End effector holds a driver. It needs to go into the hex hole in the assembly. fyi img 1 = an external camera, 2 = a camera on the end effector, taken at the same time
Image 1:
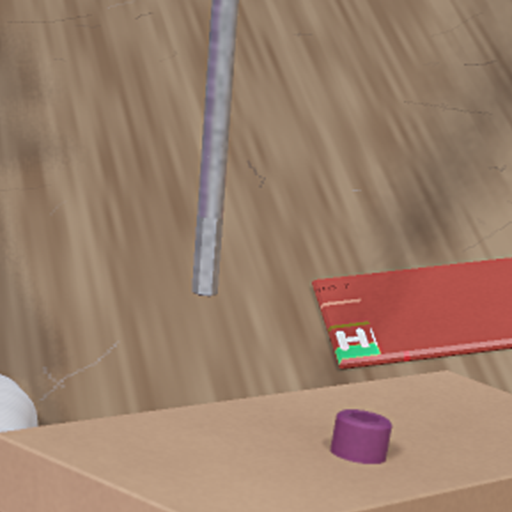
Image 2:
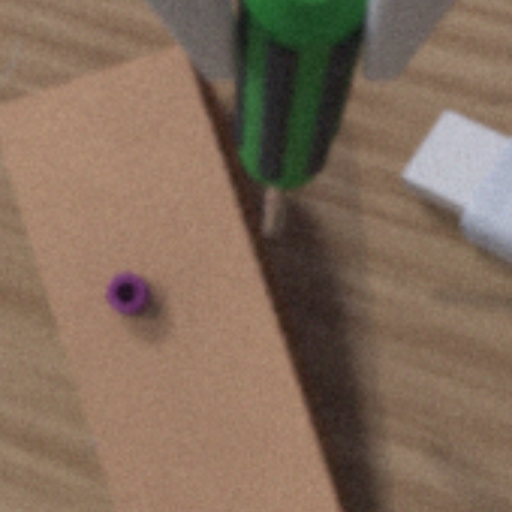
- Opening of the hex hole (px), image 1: (364, 417)
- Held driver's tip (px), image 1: (204, 294)
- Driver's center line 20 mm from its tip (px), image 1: (215, 137)
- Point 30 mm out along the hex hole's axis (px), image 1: (408, 180)
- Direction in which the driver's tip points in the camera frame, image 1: [-0.12, 0.95, 0.30]
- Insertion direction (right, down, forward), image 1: [-0.21, 0.91, 0.35]
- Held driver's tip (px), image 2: (272, 229)
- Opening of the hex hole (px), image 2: (126, 292)
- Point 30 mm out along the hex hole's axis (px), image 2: (96, 273)
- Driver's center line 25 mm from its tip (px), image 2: (276, 201)
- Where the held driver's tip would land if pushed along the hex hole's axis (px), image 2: (276, 235)
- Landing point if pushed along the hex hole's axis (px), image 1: (195, 353)
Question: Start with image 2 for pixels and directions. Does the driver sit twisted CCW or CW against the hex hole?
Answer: It sits twisted 19° CW.
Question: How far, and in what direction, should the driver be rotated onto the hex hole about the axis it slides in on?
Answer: 19 degrees counterclockwise
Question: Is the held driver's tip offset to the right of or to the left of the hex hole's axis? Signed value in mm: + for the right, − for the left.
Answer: +26
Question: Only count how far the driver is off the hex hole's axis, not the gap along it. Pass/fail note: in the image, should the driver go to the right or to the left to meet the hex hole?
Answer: To the left
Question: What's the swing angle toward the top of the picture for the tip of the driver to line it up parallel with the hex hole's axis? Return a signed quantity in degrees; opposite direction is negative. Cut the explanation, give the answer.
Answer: +2
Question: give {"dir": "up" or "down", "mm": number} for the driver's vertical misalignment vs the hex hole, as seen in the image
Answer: {"dir": "up", "mm": 10}
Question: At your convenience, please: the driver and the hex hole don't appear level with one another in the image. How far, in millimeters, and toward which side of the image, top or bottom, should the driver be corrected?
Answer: Toward the bottom, 10 mm
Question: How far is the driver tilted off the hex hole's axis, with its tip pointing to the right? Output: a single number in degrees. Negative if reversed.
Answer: -5
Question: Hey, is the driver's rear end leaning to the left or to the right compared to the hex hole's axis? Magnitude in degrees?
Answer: 5° right
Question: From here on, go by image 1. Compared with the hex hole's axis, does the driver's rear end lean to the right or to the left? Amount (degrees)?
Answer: 5° left
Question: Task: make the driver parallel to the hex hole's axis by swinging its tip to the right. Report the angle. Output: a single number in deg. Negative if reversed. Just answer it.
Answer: -5
